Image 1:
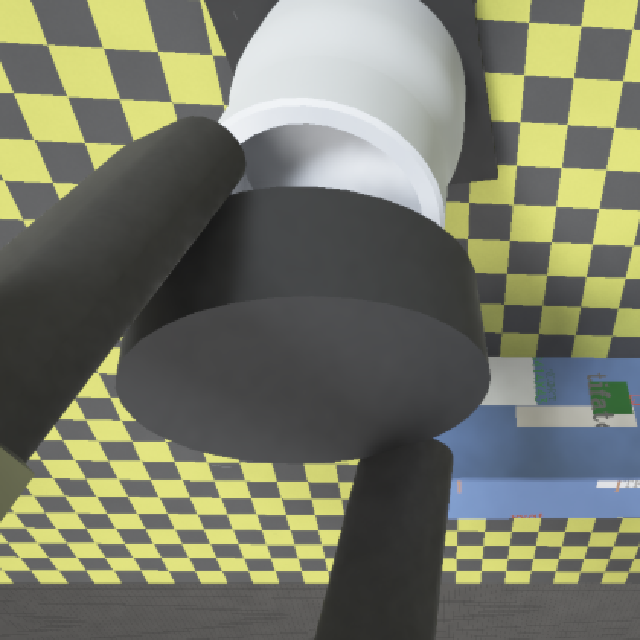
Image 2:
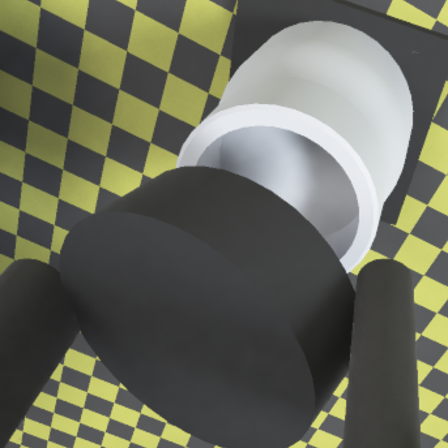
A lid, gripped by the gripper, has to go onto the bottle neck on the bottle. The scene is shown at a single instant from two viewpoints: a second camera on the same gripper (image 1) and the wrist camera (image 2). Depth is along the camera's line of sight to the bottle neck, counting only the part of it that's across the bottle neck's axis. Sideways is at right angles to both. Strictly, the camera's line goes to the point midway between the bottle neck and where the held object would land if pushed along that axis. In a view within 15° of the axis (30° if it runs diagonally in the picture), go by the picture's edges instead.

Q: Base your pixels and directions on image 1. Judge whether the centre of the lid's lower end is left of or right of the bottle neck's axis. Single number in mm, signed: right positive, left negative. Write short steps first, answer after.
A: Leading end at [317, 299], bottle neck at [322, 218]
Gap along the axis ≈ 25.0 mm
Pushed straight on, it lands at [341, 211]
Its miss has a component of 16.5 px right
Scale that way ≈ 5.71 px/mm
Offset = 16.5 / 5.71 = 2.9 mm
So: 2.9
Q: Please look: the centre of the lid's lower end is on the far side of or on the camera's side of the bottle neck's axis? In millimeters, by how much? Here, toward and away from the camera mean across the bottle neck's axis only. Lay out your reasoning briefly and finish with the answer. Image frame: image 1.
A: Image 1: leading end at [317, 299], bottle neck at [322, 218]
Image 2: leading end at [242, 291], bottle neck at [275, 208]
Let g be the gap along the axis, d the offset away from image 1's camera, and s the offset to the right in image 1
s ≈ 2.9 mm
In image 1 it looks 12.2 mm out along the axis: 0.58 g + 0.81 d - 0.02 s = 12.2
In image 2 it looks 16.7 mm out along the axis: 0.55 g - 0.21 d + 0.81 s = 16.7
Solving: g = 25.0 mm, d = -2.8 mm
So: 2.8 mm to the camera's side
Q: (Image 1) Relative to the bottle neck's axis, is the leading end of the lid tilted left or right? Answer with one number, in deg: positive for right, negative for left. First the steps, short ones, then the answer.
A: Leading end at [317, 299]
10 mm back along its center line: [317, 354]
If it were straight, that would be at [305, 343]
The difference has a component of 14.7 px right
At about 7.08 px/mm, that's 14.7 / 7.08 = 2.1 mm
Its back end leans asin(2.1 / 10) = 12° that way, so its leading end points left
So: -12
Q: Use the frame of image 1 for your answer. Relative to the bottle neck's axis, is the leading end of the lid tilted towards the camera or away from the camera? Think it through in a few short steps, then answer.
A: If it were straight, the lid would be seen about 42° from end-on
It's seen about 55° from end-on
Its back end leans 55 - 42 = 13° away from the camera, so its leading end points towards the camera
So: Towards
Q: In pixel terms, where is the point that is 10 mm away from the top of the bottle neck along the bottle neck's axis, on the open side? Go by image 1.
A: [312, 250]
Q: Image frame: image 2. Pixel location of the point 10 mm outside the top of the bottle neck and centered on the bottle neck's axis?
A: [262, 231]
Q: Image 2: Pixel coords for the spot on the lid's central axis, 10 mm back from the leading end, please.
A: [208, 322]
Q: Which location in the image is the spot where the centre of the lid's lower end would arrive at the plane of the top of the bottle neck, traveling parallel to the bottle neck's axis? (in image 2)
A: [277, 224]
